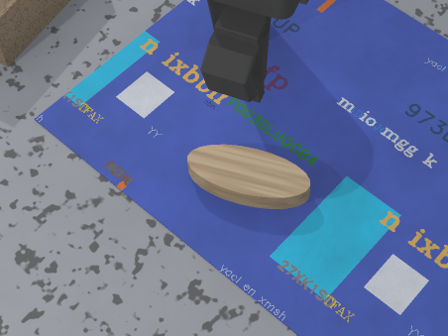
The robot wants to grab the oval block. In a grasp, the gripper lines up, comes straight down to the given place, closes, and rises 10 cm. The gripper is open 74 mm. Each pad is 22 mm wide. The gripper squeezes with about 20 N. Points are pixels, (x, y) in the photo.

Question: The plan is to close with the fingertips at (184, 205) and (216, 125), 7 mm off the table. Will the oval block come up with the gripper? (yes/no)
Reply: yes
